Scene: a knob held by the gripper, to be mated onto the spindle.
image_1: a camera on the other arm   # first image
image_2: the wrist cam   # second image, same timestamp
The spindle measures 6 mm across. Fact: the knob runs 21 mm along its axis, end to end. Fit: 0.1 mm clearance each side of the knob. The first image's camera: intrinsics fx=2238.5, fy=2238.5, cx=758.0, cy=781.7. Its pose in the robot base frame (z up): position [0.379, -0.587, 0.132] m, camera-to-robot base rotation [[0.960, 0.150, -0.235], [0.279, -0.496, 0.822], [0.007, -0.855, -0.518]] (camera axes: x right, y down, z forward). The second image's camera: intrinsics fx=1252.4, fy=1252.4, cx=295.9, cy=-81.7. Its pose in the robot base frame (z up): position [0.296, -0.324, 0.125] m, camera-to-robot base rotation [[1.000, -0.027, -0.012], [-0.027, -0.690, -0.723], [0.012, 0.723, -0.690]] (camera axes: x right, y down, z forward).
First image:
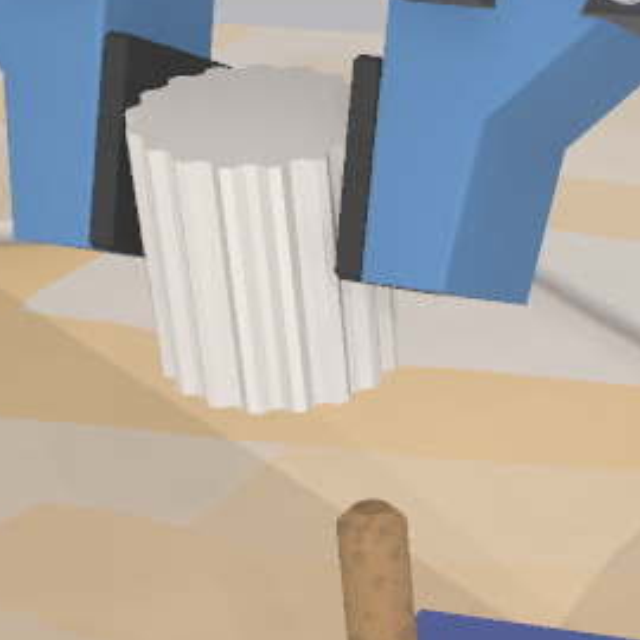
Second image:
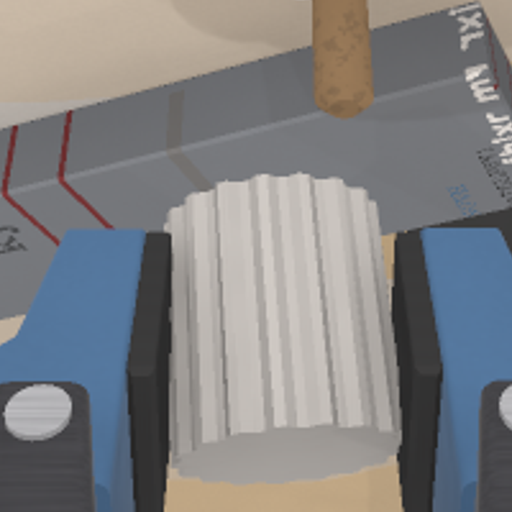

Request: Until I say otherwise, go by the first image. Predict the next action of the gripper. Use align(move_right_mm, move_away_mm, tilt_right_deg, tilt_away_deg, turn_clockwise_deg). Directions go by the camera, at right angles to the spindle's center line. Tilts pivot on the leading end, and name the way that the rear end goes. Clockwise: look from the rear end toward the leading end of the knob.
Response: align(6.1, -4.1, 0, 9, 0)
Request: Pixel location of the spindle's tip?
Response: [370, 507]
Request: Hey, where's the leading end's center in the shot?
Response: [281, 353]
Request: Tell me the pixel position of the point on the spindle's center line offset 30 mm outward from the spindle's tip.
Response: [338, 155]
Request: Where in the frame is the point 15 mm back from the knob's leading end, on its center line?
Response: [262, 184]
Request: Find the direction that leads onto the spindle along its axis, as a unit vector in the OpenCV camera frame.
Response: [-0.01, 0.86, 0.52]
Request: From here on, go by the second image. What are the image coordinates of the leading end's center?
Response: [271, 218]
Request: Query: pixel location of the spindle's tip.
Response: [344, 109]
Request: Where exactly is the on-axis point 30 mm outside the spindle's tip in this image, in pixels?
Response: [358, 406]
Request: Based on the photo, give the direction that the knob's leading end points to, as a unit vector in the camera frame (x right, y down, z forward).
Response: [-0.09, -0.81, 0.58]
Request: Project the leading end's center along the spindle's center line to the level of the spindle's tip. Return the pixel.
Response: [271, 106]
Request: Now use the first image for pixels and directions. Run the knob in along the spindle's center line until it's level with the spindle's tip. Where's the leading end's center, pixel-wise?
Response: [296, 493]
